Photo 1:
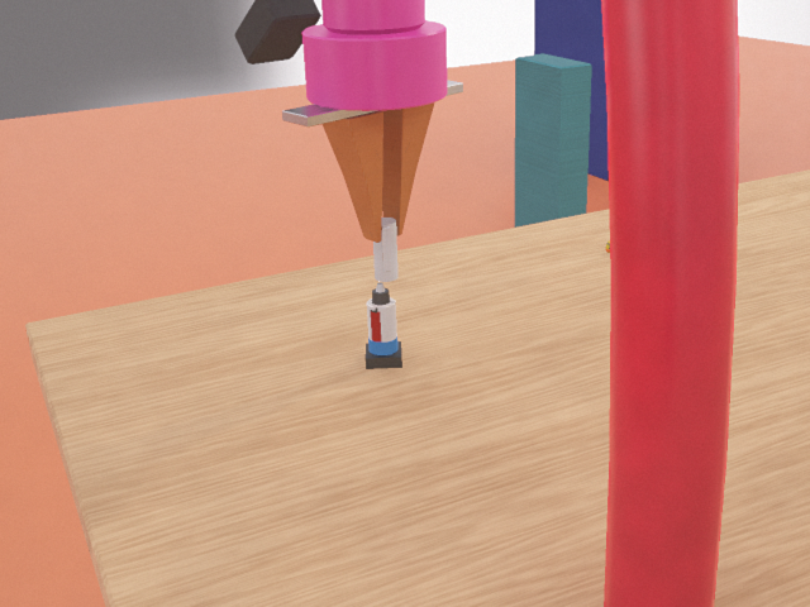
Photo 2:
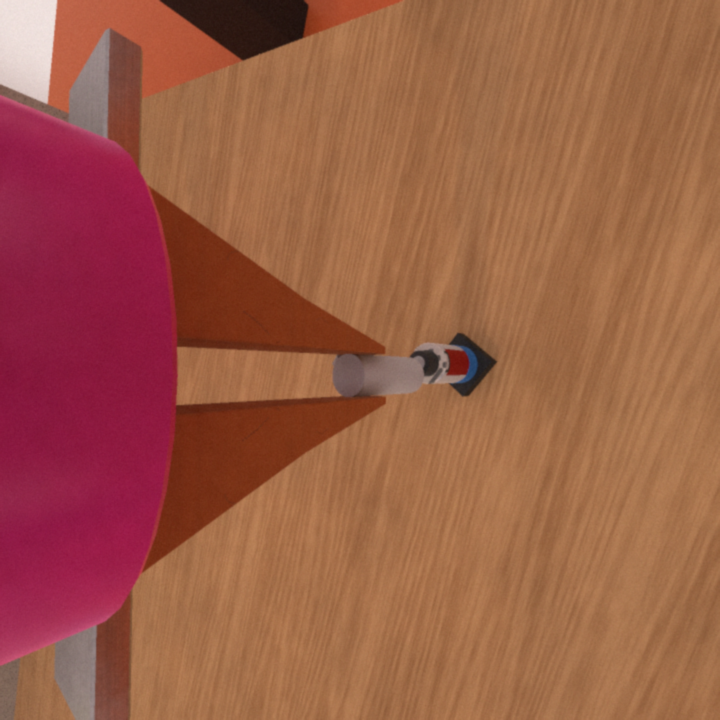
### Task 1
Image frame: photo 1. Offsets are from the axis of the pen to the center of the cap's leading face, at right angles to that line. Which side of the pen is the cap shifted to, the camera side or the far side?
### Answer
The far side, 3.1 mm.
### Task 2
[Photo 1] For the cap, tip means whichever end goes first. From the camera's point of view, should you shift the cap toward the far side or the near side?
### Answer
The near side
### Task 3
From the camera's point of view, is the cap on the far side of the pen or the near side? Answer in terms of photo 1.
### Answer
The far side
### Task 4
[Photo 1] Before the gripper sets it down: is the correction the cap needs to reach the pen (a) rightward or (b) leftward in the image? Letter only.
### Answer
b
